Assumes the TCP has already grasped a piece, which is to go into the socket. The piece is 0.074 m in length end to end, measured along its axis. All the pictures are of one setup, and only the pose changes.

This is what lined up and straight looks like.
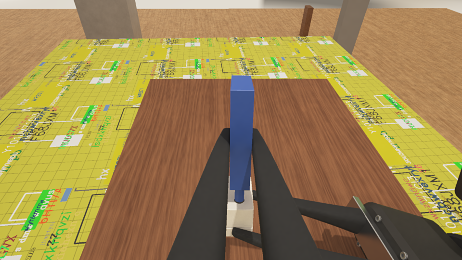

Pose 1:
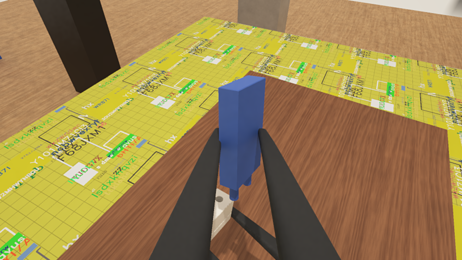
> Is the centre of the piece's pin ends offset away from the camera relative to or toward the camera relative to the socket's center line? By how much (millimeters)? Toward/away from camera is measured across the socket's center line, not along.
6.0 mm toward
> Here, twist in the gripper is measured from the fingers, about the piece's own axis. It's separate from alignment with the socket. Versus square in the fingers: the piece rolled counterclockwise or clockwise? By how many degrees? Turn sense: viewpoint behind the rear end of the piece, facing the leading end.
29 degrees clockwise
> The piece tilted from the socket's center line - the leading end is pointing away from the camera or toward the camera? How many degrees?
4 degrees toward
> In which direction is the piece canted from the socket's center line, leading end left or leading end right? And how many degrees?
8 degrees right
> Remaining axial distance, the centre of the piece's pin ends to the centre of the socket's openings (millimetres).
24.8 mm
